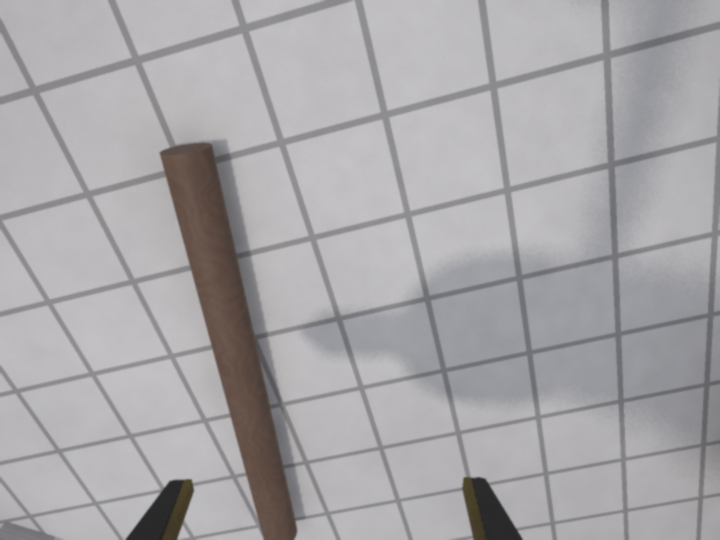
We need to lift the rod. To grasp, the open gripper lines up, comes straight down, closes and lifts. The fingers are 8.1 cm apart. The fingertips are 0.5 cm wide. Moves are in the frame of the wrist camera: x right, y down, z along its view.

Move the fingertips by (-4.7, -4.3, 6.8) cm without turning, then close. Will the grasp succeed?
Yes.

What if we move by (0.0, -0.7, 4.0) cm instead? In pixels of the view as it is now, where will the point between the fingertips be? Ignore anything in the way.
(334, 419)

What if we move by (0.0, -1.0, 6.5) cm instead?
(337, 395)

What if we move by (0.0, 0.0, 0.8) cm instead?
(329, 472)

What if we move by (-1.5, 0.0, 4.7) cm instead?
(298, 433)

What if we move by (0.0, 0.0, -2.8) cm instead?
(320, 531)
